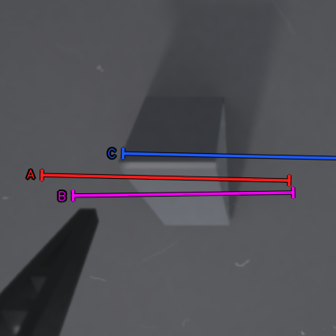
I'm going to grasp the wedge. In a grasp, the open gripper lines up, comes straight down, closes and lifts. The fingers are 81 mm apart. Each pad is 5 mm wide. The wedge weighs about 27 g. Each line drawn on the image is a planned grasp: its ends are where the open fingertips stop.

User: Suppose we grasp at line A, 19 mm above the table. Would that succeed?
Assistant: Yes
